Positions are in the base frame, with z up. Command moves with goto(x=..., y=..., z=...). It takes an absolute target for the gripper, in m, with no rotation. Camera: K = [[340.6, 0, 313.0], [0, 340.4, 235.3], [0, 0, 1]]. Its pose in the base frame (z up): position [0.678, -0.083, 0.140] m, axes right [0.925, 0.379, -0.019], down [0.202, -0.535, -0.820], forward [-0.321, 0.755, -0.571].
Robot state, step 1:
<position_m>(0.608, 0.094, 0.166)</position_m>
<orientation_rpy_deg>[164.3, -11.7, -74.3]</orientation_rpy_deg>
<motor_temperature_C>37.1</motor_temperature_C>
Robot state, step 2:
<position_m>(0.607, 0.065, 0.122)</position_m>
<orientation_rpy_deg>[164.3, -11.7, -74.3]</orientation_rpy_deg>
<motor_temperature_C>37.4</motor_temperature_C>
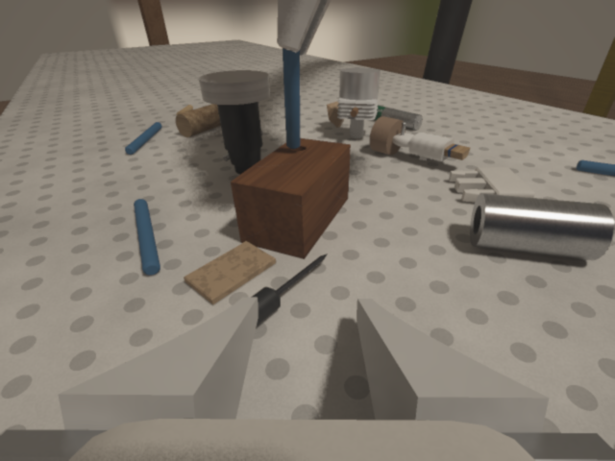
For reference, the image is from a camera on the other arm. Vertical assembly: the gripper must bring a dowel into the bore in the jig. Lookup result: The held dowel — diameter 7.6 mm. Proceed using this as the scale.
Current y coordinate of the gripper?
0.065 m
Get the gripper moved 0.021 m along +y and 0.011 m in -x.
goto(x=0.596, y=0.086, z=0.122)
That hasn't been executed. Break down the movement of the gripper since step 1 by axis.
(-0.001, -0.029, -0.044)
